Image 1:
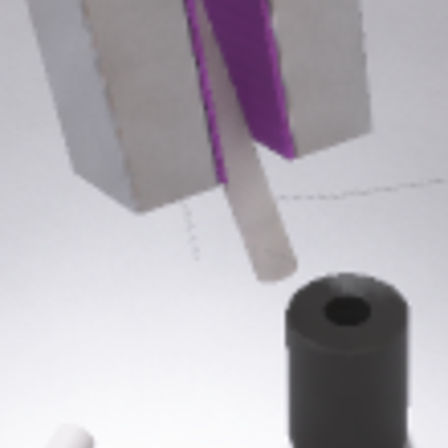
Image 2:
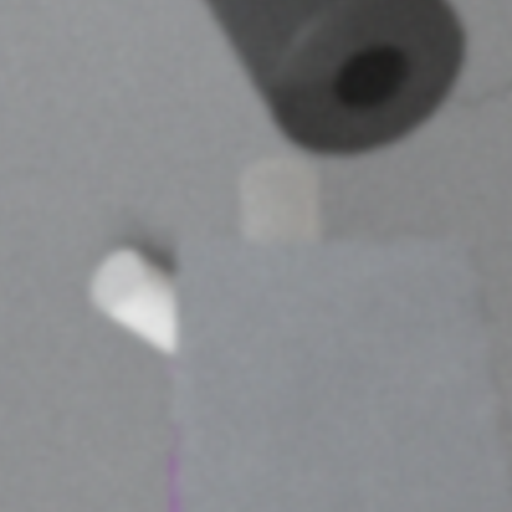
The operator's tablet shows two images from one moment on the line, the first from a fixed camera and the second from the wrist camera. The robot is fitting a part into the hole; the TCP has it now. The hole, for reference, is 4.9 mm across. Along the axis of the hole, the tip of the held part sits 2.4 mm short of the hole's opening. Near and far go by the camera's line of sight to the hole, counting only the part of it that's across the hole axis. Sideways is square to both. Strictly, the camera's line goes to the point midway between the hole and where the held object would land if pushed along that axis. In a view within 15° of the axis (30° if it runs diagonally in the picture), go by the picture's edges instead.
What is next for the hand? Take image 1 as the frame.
Tilt the part's rear end 17° right and 11° towards the camera, pivoting on its tip. Shift the part 7.1 mm right and 3.5 mm towards the camera. Then push it straight in.

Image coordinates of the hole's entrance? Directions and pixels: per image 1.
(347, 310)

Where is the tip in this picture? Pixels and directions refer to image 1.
(277, 271)

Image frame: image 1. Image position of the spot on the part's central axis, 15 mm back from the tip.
(231, 146)

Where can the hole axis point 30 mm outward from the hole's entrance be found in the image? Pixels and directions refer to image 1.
(347, 71)

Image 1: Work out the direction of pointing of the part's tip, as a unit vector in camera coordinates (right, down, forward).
[0.31, 0.85, 0.43]

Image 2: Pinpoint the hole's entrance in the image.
(371, 77)

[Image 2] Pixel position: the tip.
(278, 181)

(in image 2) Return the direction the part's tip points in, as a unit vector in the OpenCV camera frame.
[0.00, -0.79, 0.61]

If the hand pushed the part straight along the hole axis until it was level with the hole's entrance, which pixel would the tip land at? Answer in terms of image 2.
(264, 156)

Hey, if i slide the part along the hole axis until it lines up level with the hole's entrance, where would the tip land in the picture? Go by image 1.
(277, 288)
